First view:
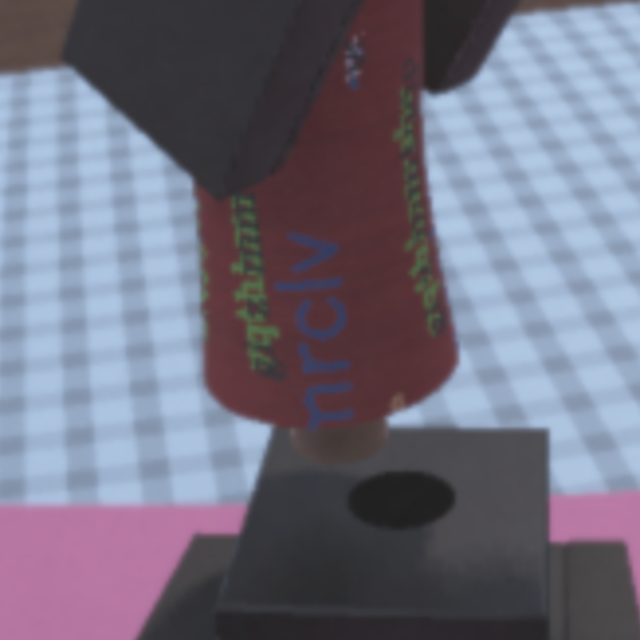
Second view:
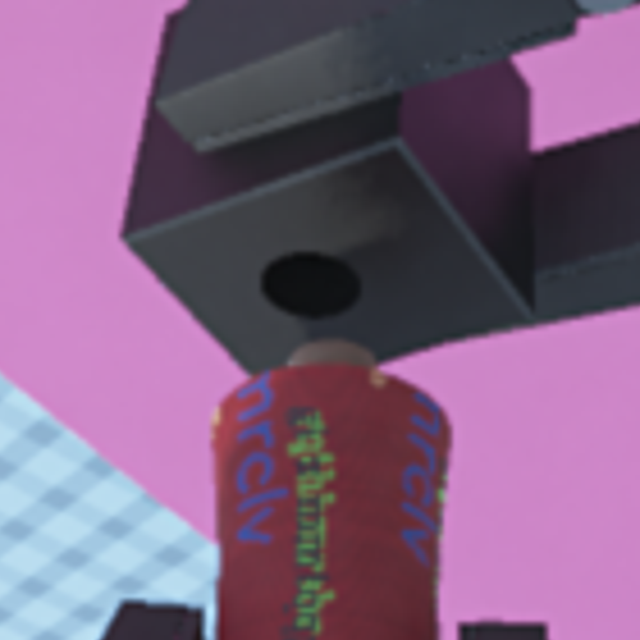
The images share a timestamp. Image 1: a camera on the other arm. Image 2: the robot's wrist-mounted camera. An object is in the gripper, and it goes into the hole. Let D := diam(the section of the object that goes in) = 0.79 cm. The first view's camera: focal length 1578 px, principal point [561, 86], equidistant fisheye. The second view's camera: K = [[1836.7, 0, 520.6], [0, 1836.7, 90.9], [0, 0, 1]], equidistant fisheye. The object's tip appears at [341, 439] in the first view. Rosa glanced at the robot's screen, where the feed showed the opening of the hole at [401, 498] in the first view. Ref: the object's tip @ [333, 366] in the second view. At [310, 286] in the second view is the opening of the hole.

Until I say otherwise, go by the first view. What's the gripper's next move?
Tilt the object's tail end 3 degrees right, pivoting on its tip. Move the object 4.6 mm right and 0.7 mm to the near side. Then push it straight in.
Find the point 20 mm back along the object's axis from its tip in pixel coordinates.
[313, 215]
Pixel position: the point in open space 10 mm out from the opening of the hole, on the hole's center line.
[395, 394]
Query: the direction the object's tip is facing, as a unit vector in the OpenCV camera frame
[0.05, 0.94, 0.33]
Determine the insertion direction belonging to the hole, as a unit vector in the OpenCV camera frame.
[0.00, 0.95, 0.31]
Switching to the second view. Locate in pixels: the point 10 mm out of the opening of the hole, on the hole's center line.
[302, 375]
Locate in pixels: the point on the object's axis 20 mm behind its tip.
[328, 564]
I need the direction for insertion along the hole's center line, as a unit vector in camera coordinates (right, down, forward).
[0.00, -0.68, 0.73]
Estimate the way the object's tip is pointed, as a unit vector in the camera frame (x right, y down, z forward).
[-0.04, -0.70, 0.71]
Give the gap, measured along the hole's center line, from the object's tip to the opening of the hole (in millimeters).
5.6 mm
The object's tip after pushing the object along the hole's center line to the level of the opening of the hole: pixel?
[337, 317]
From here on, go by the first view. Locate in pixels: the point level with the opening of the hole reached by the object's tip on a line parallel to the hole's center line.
[345, 497]
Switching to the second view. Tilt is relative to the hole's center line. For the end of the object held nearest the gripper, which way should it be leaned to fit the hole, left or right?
left
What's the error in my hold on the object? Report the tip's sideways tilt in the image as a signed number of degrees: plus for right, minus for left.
-2°
